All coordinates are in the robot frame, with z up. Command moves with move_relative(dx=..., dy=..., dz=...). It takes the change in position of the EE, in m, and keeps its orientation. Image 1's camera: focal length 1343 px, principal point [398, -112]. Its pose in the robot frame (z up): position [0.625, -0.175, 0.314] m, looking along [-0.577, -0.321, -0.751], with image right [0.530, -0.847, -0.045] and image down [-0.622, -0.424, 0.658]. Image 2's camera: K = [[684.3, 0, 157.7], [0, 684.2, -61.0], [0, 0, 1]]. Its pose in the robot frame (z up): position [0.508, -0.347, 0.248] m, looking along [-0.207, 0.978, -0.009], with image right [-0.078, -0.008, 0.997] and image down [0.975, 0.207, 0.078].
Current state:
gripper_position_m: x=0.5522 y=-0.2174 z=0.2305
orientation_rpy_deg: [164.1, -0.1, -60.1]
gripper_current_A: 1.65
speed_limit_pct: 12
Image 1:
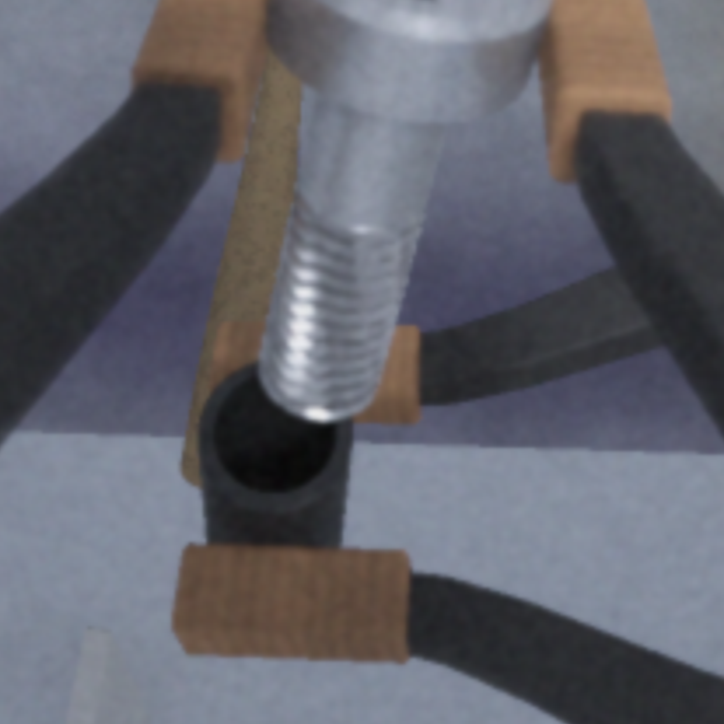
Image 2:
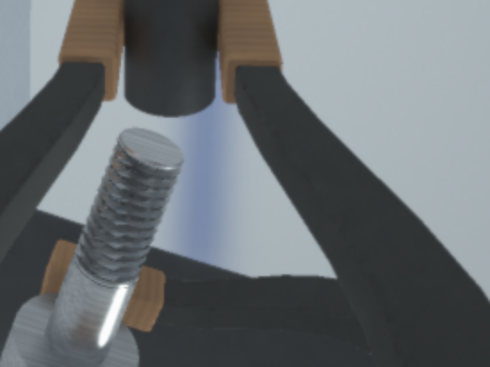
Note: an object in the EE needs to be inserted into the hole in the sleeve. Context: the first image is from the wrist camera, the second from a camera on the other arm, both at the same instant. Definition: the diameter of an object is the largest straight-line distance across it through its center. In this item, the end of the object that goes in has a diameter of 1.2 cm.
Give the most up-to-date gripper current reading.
1.65 A
